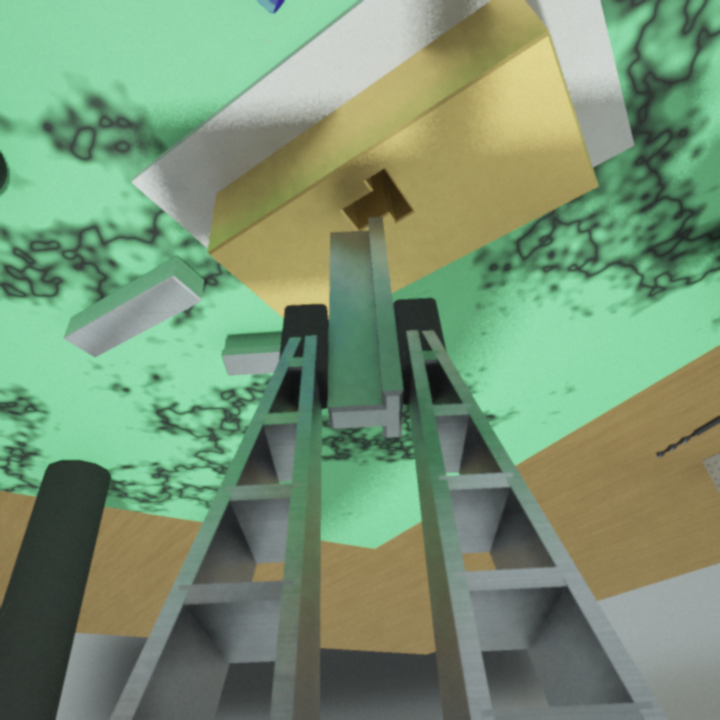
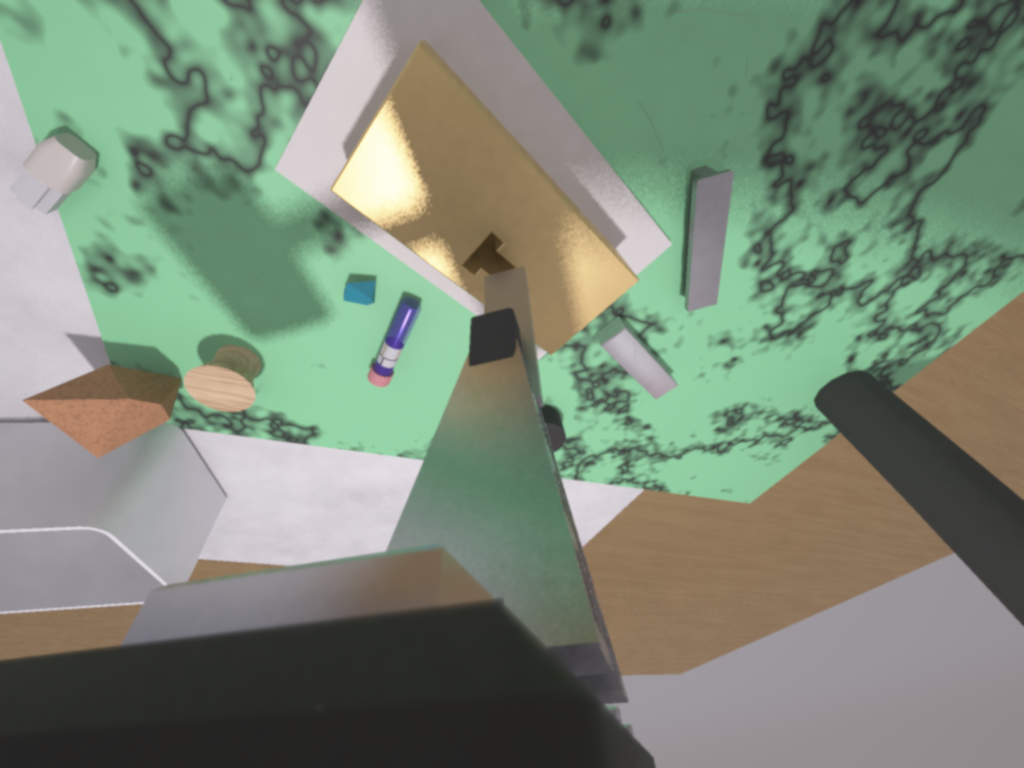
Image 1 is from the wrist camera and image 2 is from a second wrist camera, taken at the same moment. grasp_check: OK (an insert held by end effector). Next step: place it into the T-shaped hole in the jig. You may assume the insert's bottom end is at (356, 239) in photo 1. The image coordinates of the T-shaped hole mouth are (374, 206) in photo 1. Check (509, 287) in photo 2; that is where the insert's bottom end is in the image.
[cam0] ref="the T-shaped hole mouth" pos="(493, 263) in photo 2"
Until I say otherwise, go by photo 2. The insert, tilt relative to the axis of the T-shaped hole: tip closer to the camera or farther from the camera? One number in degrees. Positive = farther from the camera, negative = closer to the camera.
-3

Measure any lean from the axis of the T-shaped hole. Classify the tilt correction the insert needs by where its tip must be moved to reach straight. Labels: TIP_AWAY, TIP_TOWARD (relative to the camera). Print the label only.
TIP_AWAY

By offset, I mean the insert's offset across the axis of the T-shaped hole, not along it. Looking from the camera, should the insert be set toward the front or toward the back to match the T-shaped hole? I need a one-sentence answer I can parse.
It should be set toward the front.

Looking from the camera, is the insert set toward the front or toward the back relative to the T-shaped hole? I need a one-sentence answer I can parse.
It is set toward the back.

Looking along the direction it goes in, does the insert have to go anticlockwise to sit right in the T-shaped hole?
Yes

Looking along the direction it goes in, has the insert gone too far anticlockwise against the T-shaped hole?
No

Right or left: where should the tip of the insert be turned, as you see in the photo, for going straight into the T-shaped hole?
left
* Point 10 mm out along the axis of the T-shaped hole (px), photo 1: (377, 225)
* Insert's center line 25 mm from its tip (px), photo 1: (359, 290)
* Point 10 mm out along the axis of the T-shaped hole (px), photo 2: (495, 274)
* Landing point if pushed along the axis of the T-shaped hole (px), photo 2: (506, 275)
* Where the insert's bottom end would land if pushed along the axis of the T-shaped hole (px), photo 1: (354, 218)

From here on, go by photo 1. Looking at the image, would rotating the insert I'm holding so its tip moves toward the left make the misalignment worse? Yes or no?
No
